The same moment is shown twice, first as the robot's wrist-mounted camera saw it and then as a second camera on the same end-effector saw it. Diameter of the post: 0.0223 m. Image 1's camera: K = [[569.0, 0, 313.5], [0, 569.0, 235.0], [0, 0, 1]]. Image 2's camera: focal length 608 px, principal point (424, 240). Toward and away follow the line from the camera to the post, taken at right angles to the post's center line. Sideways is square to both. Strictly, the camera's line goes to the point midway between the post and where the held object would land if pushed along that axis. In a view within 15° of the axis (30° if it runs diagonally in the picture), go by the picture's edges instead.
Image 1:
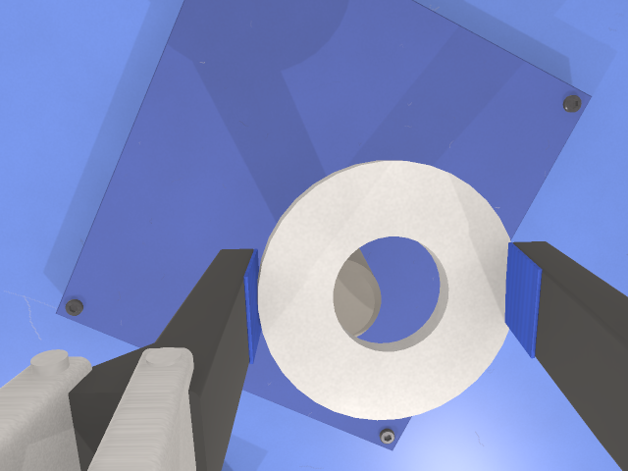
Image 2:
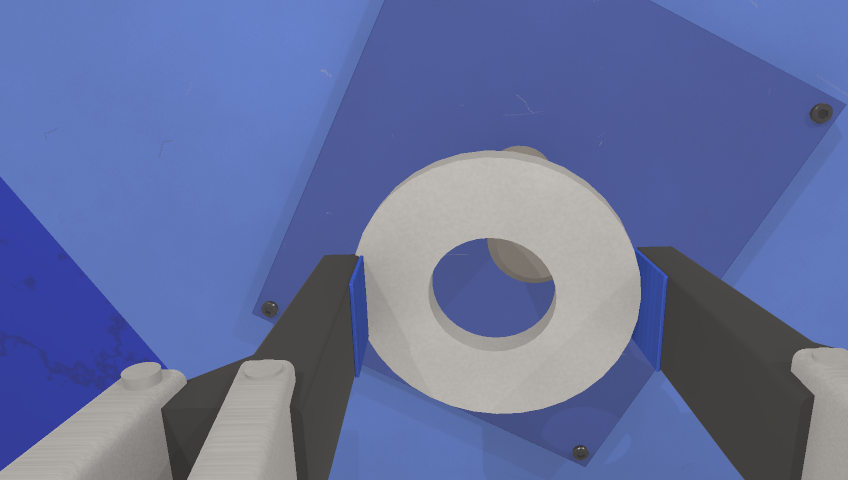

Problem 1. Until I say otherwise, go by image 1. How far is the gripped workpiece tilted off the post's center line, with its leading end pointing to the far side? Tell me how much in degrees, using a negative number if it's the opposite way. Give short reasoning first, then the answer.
Leading end at (385, 288)
10 mm back along its center line: (396, 300)
If it were straight, that would be at (393, 303)
The difference has a component of 1.3 px to the near side
At about 4.31 px/mm, that's 1.3 / 4.31 = 0.3 mm
Its back end leans asin(0.3 / 10) = 2° that way, so its leading end points to the far side
Answer: +2
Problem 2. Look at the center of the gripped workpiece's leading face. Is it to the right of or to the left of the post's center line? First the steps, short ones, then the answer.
Leading end at (385, 288), post at (338, 303)
Gap along the axis ≈ 9.6 mm
Pushed straight on, it lands at (378, 276)
Its miss has a component of 46.9 px right
Scale that way ≈ 3.97 px/mm
Offset = 46.9 / 3.97 = 11.8 mm
Answer: right
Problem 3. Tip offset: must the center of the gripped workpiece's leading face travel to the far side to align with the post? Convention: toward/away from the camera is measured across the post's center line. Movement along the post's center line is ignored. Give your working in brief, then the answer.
Image 1: leading end at (385, 288), post at (338, 303)
Image 2: leading end at (492, 284), post at (536, 241)
Let g be the gap along the axis, d the offset away from image 1's camera, and s the offset to the right in image 1
s ≈ 11.8 mm
In image 1 it looks -0.5 mm out along the axis: 0.35 g + 0.93 d - 0.11 s = -0.5
In image 2 it looks 6.5 mm out along the axis: 0.34 g - 0.94 d + 0.06 s = 6.5
Solving: g = 9.5 mm, d = -2.7 mm
Answer: yes
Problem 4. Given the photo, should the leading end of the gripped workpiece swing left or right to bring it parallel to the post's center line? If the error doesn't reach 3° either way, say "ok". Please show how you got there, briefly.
Leading end at (385, 288)
10 mm back along its center line: (396, 300)
If it were straight, that would be at (393, 303)
The difference has a component of 4.6 px right
At about 4.6 px/mm, that's 4.6 / 4.6 = 1.0 mm
Its back end leans asin(1.0 / 10) = 6° that way, so its leading end points left
Answer: right
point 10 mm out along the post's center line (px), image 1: (342, 318)
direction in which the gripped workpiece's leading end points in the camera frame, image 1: [-0.13, -0.16, 0.98]
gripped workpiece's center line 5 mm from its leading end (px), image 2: (491, 295)
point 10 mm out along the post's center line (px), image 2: (540, 256)
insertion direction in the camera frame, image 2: [0.08, -0.32, 0.94]
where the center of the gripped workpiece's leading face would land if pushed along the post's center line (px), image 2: (491, 268)
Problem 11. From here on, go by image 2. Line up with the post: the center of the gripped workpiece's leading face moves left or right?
right
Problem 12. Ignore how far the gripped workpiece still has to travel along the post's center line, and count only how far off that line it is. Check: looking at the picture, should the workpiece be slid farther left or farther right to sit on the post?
Farther right
